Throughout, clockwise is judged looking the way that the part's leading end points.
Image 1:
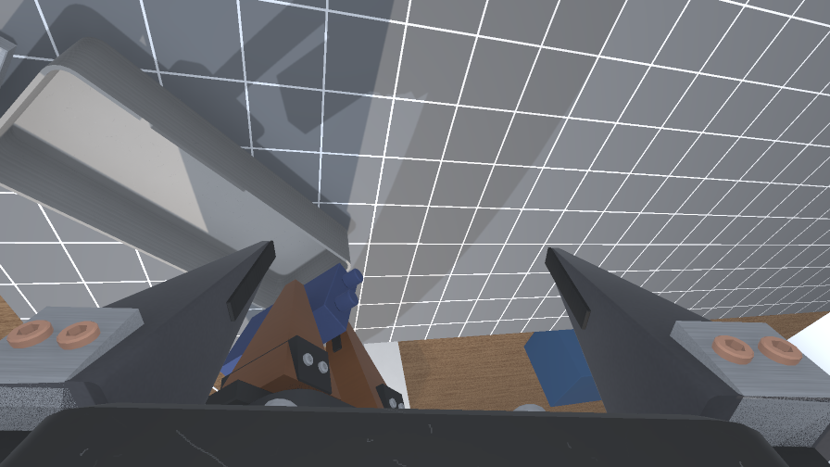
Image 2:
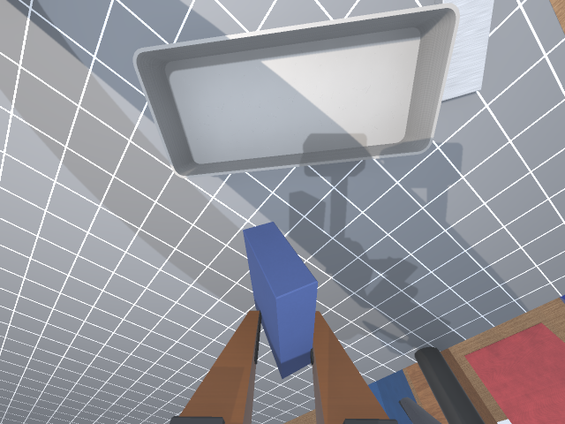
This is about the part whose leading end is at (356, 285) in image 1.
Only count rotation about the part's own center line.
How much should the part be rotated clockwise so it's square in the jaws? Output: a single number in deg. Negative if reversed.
25
